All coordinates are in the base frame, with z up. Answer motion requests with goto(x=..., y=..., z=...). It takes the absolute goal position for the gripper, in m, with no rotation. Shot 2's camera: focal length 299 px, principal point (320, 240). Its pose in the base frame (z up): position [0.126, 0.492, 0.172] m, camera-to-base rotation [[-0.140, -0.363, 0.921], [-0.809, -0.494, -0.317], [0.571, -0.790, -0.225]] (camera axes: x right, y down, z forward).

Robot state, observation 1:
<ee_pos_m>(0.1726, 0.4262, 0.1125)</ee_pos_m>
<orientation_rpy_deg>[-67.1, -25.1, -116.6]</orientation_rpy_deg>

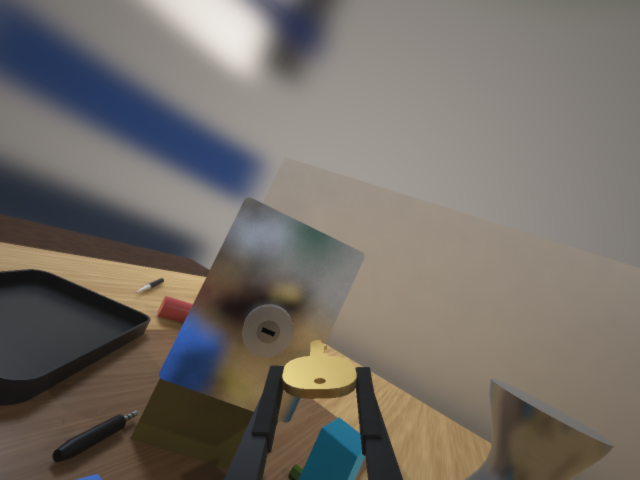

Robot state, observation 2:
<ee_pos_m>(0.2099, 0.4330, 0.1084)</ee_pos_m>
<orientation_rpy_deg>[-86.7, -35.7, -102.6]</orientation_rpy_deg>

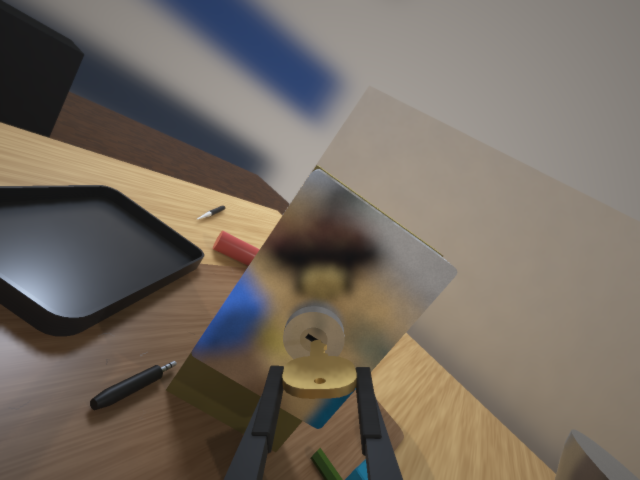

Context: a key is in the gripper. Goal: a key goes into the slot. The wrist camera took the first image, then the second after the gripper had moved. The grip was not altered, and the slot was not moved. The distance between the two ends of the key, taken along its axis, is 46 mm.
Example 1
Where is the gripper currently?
(0.2099, 0.4330, 0.1084)
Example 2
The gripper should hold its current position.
goto(x=0.2099, y=0.4330, z=0.1084)
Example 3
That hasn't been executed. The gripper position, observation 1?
(0.1726, 0.4262, 0.1125)
